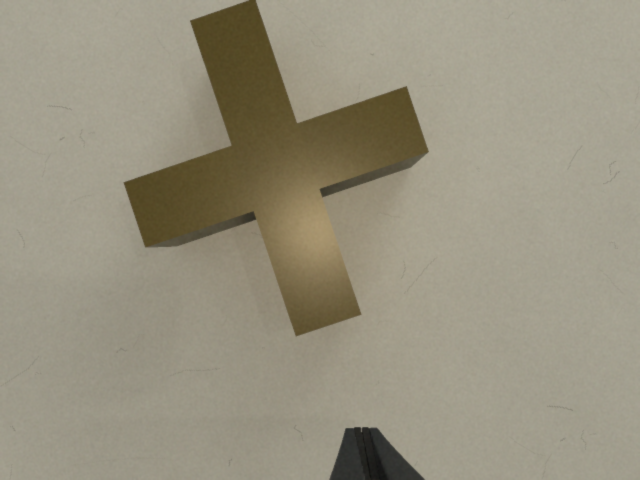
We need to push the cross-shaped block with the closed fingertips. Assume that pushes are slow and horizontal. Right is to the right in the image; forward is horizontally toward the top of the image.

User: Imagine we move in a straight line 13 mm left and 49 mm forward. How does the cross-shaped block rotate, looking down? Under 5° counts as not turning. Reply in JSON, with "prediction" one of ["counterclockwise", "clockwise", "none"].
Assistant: {"prediction": "none"}
